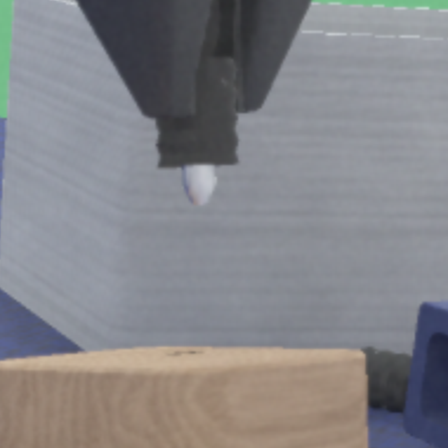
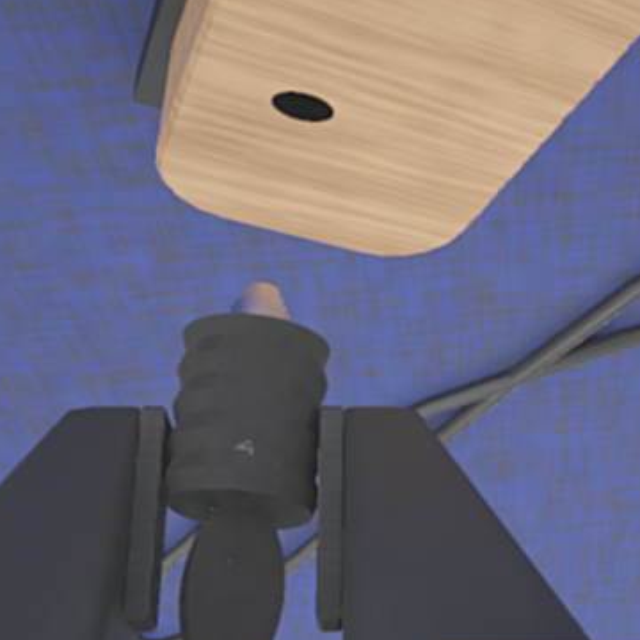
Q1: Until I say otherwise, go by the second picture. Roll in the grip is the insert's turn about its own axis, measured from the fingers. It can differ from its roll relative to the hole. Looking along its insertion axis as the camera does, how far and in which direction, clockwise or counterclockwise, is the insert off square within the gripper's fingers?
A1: It's 20° clockwise off square in the fingers.
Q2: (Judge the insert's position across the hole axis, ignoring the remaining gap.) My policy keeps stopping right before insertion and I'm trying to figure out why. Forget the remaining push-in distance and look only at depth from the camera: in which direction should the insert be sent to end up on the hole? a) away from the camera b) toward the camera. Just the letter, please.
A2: a
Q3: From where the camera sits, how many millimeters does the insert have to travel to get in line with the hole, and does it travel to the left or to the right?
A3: 2.3 mm, to the right
